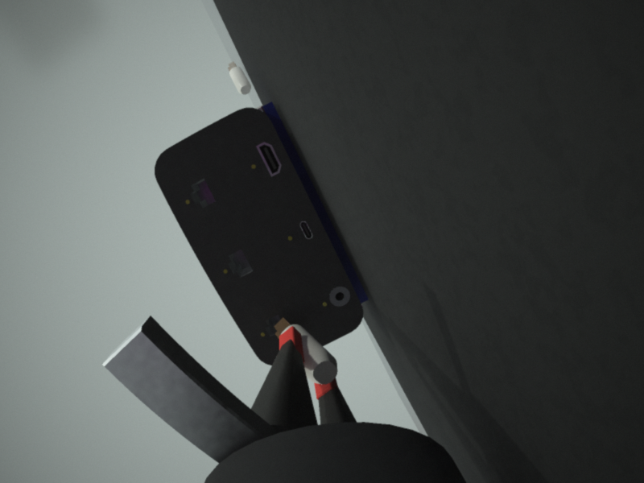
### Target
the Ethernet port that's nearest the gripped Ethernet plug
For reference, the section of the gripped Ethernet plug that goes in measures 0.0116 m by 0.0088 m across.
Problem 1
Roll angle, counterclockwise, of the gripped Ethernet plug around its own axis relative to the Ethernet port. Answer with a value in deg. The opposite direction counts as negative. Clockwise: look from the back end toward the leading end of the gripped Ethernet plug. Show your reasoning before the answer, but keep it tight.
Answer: Across its leading end, its midline runs from [279, 335] to [292, 323]
Matched to the Ethernet port, that would run from [278, 333] to [293, 324]
So it's rolled about 14° counterclockwise
=> 14
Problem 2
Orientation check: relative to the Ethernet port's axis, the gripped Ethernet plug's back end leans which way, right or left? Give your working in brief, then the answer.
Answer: Leading end at [285, 329]
50 mm back along its center line: [321, 368]
If it were straight, that would be at [290, 383]
The difference has a component of 31.3 px right
At about 2.61 px/mm, that's 31.3 / 2.61 = 12.0 mm
Its back end leans asin(12.0 / 50) = 14° that way, so its leading end points left
=> Right
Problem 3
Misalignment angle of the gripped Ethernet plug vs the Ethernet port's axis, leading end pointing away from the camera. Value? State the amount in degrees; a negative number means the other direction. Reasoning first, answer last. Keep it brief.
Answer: Leading end at [285, 329]
50 mm back along its center line: [321, 368]
If it were straight, that would be at [290, 383]
The difference has a component of 10.4 px toward the camera
At about 2.16 px/mm, that's 10.4 / 2.16 = 4.8 mm
Its back end leans asin(4.8 / 50) = 6° that way, so its leading end points away from the camera
=> 6
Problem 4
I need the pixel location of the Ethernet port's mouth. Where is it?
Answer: [277, 327]
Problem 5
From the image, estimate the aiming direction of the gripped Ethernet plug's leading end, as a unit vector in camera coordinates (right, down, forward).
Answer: [-0.36, -0.08, 0.93]
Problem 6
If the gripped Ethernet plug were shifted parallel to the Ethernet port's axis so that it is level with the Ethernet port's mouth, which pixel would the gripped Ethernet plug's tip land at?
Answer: [285, 326]
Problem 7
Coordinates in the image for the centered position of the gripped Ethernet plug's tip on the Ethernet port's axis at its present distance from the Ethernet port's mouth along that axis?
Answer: [277, 329]
